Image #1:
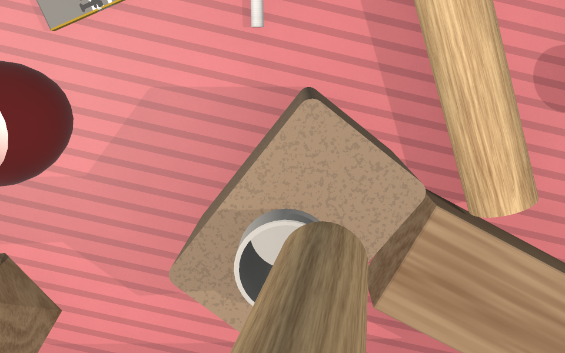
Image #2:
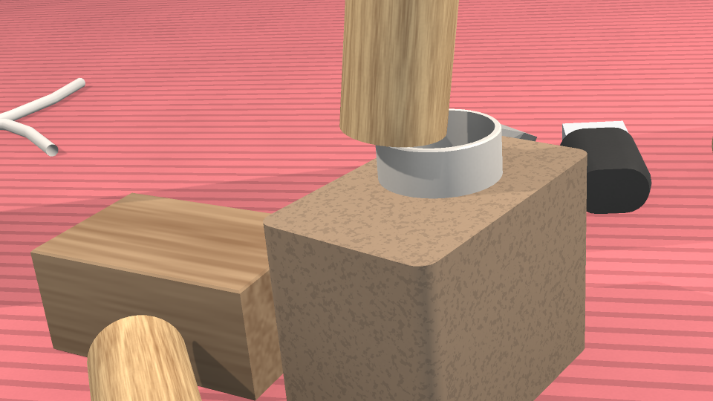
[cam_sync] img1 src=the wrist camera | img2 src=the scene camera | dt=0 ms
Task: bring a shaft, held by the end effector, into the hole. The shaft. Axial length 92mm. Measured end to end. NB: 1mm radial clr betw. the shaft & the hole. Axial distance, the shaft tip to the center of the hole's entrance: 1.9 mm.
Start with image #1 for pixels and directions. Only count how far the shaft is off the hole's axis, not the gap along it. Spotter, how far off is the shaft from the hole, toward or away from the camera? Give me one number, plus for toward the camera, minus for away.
+2.5 mm
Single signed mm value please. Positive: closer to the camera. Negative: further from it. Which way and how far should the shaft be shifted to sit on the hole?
-2.5
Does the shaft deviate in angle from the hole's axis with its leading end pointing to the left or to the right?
right
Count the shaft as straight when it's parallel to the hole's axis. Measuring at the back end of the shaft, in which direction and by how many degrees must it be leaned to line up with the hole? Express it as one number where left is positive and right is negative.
-7.5°
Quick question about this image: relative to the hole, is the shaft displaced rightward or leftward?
It's displaced rightward.
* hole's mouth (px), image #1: (286, 270)
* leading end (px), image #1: (323, 264)
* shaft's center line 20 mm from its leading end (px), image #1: (316, 292)
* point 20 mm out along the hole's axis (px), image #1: (284, 299)
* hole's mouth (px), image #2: (437, 128)
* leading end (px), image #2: (393, 128)
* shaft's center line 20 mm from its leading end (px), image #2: (398, 48)
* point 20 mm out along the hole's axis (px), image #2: (433, 49)
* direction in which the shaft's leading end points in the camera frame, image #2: [-0.05, 0.91, 0.40]
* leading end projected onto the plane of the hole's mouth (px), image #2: (393, 135)
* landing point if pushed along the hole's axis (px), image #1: (323, 261)
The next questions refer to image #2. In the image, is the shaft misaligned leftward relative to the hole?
Yes
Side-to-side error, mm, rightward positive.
-10.9 mm
